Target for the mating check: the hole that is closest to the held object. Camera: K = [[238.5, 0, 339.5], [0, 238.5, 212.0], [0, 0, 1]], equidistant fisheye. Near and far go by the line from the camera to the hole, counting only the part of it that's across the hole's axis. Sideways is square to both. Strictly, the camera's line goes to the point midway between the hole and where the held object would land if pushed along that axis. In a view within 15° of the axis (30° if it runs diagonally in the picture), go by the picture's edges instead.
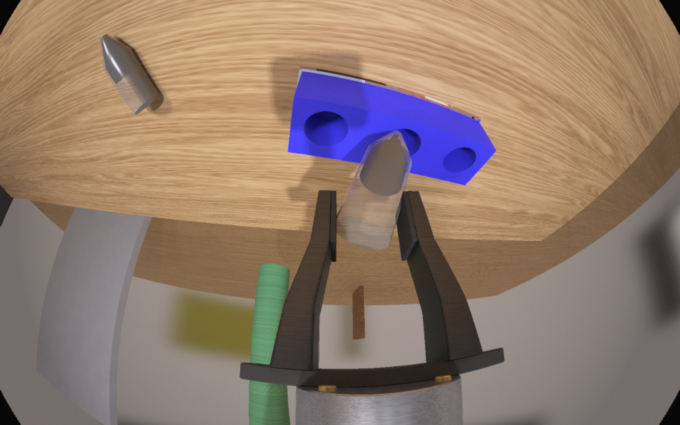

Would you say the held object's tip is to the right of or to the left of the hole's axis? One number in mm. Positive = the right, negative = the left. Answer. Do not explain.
-1.1
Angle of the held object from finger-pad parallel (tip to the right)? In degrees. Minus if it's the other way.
21
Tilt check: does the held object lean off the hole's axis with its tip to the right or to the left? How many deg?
19° right
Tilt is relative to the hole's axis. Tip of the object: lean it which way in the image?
Left
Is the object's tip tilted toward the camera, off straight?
No.
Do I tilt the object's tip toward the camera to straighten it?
Yes.
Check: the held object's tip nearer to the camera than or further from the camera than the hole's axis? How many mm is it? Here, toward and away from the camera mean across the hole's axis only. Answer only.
12.1 mm nearer
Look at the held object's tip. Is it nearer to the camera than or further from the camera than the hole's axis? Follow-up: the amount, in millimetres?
12.1 mm nearer
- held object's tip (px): (396, 134)
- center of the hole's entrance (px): (400, 144)
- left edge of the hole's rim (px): (381, 149)
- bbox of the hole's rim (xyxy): [380, 128, 420, 159]
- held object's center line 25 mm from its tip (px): (387, 160)
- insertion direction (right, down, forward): [0.00, -0.84, 0.54]
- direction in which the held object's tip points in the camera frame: [0.35, -0.79, 0.51]
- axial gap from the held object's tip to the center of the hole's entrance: 3.2 mm
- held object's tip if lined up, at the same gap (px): (401, 147)
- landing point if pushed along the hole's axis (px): (395, 131)
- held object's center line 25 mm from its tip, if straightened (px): (403, 163)
